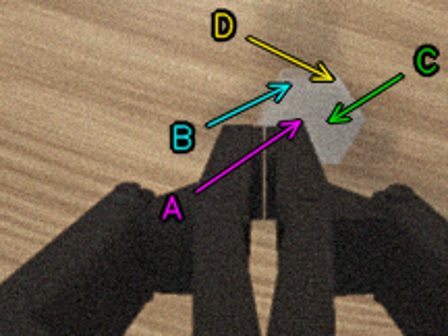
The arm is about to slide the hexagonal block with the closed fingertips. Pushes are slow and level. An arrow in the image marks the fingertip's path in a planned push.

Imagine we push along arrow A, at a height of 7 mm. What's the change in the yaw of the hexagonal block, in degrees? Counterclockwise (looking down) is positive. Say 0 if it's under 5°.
0
